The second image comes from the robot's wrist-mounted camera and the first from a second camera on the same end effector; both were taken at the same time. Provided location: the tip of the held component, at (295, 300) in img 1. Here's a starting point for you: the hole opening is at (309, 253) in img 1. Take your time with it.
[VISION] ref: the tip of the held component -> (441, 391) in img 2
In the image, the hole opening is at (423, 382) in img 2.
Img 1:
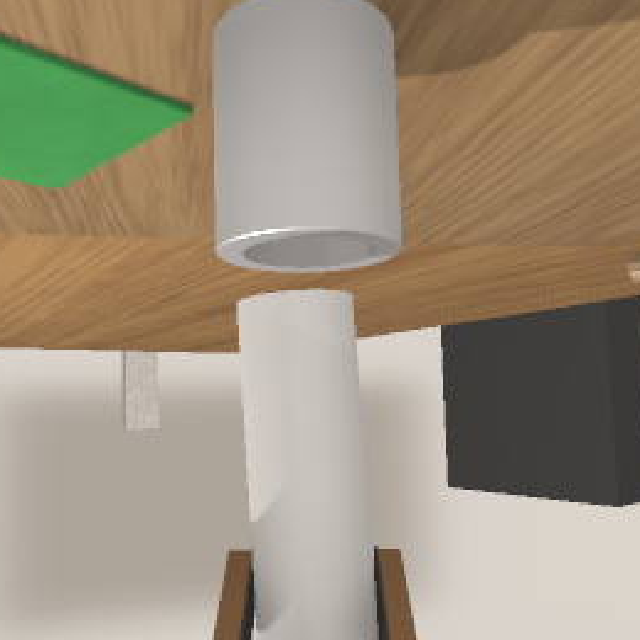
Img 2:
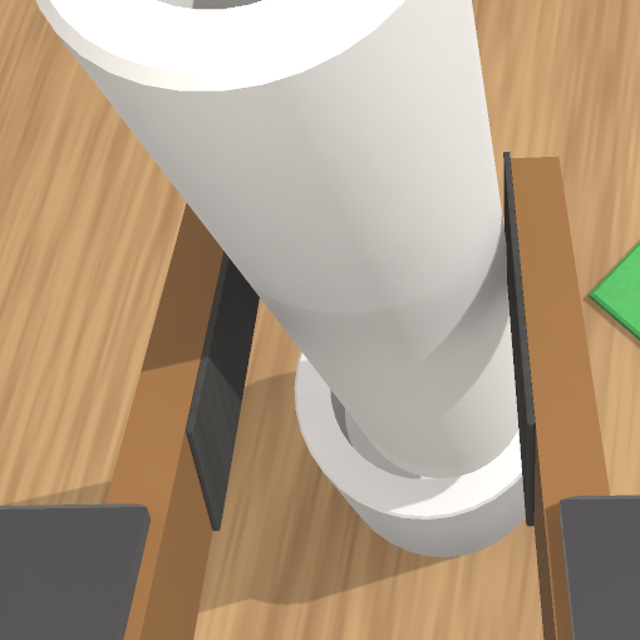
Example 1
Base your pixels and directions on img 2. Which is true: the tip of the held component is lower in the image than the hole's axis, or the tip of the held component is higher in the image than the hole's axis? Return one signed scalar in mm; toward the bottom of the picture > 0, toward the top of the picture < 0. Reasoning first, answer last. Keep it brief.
Tip at (441, 391), hole at (423, 382)
Gap along the axis ≈ 10.6 mm
Pushed straight in, it lands at (445, 408)
Its miss has a component of 26.8 px toward the bottom of the picture
Scale that way ≈ 6.71 px/mm
Offset = 26.8 / 6.71 = 4.0 mm
=> 4.0
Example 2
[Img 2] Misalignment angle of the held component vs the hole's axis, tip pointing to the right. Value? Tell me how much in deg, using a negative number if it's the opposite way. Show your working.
Tip at (441, 391)
50 mm back along its center line: (389, 267)
If it were straight, that would be at (410, 265)
The difference has a component of 21.6 px to the left
At about 10.05 px/mm, that's 21.6 / 10.05 = 2.1 mm
Its back end leans asin(2.1 / 50) = 2° that way, so its tip points to the right
=> 2
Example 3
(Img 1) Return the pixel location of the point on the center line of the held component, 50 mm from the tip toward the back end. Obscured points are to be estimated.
(312, 551)
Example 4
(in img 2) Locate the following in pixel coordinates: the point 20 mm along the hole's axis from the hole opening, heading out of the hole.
(412, 344)
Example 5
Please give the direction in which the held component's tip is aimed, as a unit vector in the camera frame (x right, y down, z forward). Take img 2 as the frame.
[0.15, 0.43, 0.89]
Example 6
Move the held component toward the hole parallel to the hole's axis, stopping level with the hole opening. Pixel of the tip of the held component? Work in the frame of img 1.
(293, 249)
